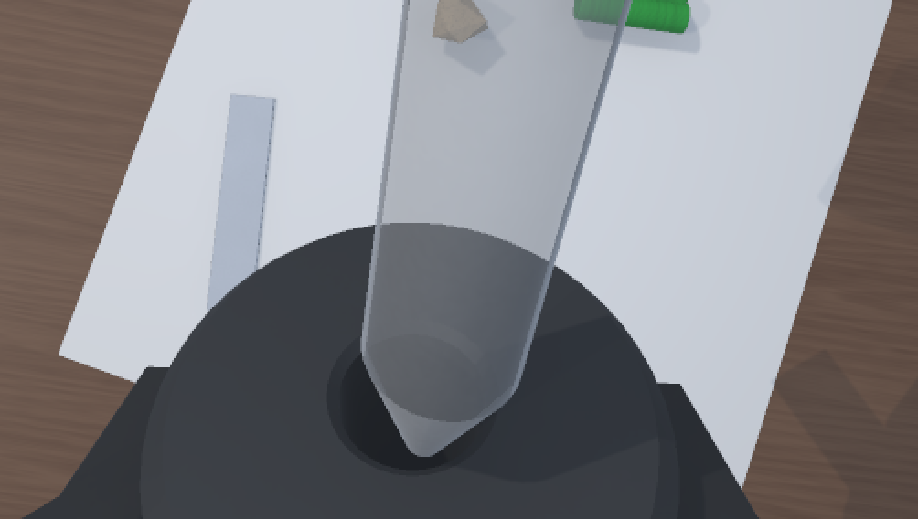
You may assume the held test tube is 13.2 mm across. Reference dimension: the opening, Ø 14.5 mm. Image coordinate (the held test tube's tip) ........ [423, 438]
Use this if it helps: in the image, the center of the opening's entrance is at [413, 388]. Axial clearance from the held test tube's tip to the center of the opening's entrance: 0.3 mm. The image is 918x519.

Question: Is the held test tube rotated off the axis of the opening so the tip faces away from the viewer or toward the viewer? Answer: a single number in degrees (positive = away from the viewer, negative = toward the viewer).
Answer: -2
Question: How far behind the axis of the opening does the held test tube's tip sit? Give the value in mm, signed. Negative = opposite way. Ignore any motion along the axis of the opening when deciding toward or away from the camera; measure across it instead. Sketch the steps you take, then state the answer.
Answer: Tip at [423, 438], opening at [413, 388]
Gap along the axis ≈ 0.3 mm
Pushed straight in, it lands at [423, 441]
Its miss has a component of 52.3 px toward the viewer
Scale that way ≈ 10.02 px/mm
Offset = 52.3 / 10.02 = 5.2 mm
Answer: -5.2
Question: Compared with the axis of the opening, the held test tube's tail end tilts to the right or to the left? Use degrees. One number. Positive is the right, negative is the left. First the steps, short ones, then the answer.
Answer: Tip at [423, 438]
30 mm back along its center line: [480, 161]
If it were straight, that would be at [436, 165]
The difference has a component of 44.7 px to the right
At about 14.74 px/mm, that's 44.7 / 14.74 = 3.0 mm
Its tail end leans asin(3.0 / 30) = 6° that way, so its tip points to the left
Answer: 6
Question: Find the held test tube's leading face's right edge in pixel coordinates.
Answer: [441, 440]
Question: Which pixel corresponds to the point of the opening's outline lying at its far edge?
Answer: [416, 327]
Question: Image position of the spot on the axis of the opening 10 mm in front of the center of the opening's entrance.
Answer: [415, 315]
